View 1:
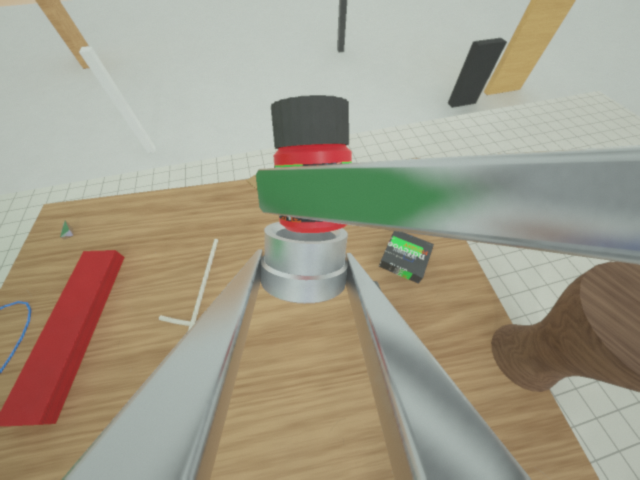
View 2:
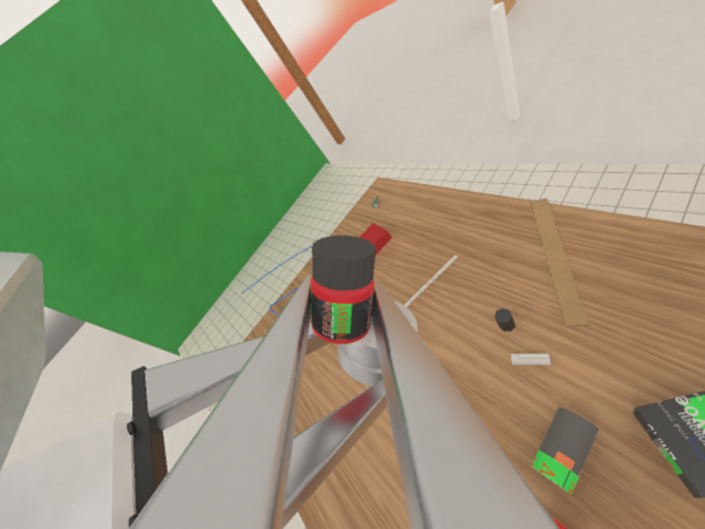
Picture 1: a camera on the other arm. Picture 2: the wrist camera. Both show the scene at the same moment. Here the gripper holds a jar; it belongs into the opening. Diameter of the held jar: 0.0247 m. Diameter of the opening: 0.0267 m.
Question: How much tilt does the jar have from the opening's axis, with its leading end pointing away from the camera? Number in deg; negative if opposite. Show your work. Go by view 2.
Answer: If it were straight, the jar would be seen about 45° from end-on
It's seen about 51° from end-on
Its rear end leans 51 - 45 = 6° further from the camera, so its leading end points nearer to the camera
Final answer: -6
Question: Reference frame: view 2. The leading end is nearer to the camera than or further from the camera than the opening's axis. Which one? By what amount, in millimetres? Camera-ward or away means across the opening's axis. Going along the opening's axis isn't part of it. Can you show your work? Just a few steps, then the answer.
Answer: View 2: leading end at (340, 327), opening at (380, 320)
View 1: leading end at (316, 225), opening at (306, 230)
Let g be the gap along the axis, d the offset away from view 2's camera, and s the offset to the right in view 2
s ≈ -17.3 mm
In view 2 it looks -6.4 mm out along the axis: 0.74 g + 0.68 d + 0.06 s = -6.4
In view 1 it looks 3.3 mm across the axis (right is positive): -0.78 d + 0.62 s = 3.3
Solving: g = 9.3 mm, d = -18.0 mm
Final answer: 18.0 mm nearer
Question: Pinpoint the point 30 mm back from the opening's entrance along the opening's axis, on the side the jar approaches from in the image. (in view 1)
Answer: (310, 159)
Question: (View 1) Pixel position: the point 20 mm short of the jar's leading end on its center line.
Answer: (313, 164)
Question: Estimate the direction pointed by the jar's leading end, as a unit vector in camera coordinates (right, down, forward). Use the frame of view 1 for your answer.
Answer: [0.05, 0.96, 0.28]
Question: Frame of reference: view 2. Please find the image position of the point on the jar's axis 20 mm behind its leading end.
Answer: (342, 286)
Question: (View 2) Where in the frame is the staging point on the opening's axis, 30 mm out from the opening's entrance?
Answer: (390, 269)
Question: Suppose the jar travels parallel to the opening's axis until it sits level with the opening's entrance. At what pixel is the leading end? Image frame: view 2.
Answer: (339, 342)
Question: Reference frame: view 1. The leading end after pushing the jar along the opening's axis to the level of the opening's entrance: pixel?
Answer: (314, 250)
